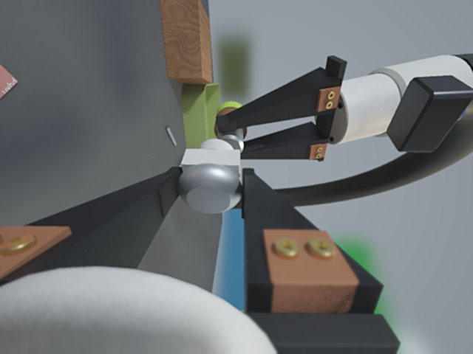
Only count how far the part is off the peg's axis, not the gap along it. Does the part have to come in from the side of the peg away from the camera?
No
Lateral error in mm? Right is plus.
-9.8 mm
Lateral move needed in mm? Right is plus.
9.8 mm
